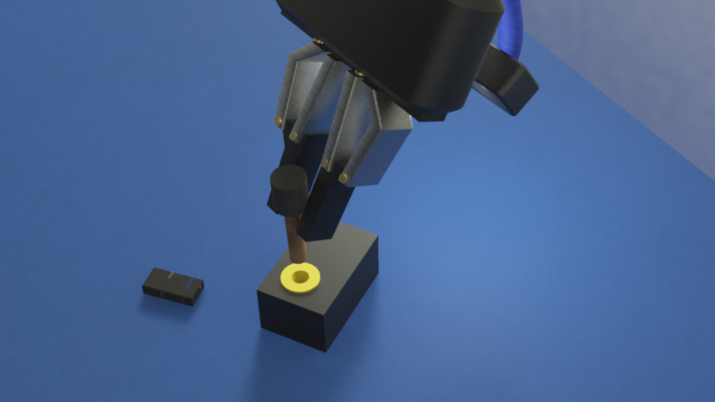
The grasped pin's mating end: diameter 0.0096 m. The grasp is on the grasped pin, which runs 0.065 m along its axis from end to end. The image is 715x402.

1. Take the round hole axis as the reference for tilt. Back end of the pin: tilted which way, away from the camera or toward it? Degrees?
Toward the camera, 2°
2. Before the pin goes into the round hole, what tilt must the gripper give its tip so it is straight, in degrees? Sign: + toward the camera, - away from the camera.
+2°
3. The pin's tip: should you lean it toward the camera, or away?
toward
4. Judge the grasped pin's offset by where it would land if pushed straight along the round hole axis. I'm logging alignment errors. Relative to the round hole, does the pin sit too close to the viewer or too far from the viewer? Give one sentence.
It sits too close to the viewer.
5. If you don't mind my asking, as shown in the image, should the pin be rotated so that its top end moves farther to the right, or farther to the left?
Its top end should move 2° farther to the right.
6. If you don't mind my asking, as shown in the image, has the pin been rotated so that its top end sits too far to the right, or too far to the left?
Its top end sits 2° too far to the left.
